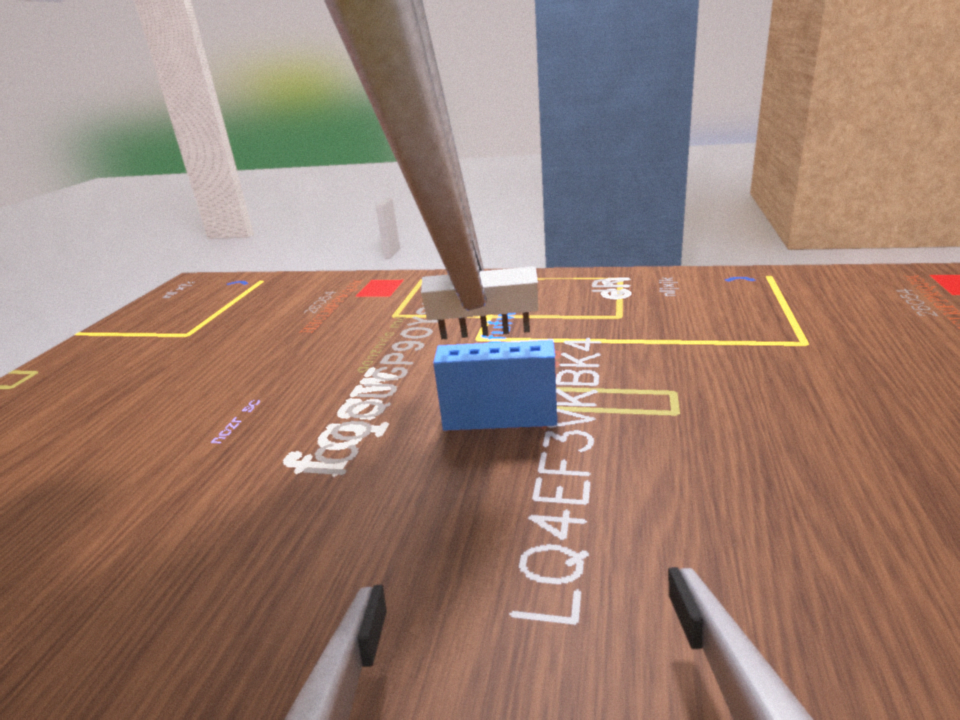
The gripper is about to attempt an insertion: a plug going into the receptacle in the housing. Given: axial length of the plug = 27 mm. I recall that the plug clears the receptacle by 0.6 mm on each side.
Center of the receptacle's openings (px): (494, 350)
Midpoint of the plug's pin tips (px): (485, 333)
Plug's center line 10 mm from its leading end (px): (483, 314)
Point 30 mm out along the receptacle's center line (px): (487, 278)
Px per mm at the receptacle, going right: 2.6
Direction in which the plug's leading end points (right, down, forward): [0.09, 0.69, 0.72]
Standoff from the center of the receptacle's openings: 7 mm
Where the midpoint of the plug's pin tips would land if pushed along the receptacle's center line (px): (487, 350)
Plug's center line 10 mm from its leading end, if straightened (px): (483, 310)
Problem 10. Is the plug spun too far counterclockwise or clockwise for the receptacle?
Counterclockwise
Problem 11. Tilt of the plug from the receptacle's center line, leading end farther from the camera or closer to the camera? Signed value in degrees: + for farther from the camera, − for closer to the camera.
18
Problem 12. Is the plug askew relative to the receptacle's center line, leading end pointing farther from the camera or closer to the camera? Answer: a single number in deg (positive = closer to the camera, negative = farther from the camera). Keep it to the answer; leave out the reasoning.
-18
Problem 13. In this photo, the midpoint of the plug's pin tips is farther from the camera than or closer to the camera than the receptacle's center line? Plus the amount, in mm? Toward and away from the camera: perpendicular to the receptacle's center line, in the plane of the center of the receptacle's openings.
0 mm
